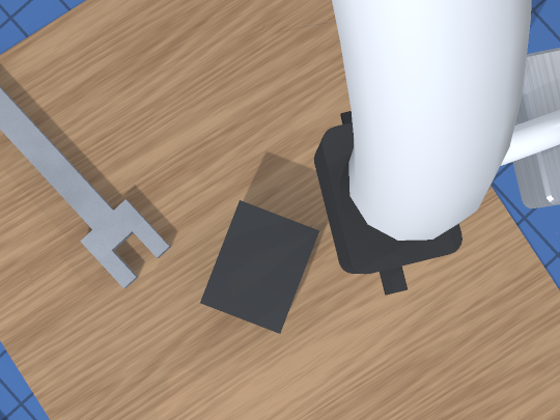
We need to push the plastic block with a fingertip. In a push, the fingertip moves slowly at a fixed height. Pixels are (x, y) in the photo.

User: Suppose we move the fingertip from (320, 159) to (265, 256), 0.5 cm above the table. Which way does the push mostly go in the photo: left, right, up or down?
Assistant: down

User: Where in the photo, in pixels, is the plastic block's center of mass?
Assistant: (259, 266)

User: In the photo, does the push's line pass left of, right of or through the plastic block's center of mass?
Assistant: Through it

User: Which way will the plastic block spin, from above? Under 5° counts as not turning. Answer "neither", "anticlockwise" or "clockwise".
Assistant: neither
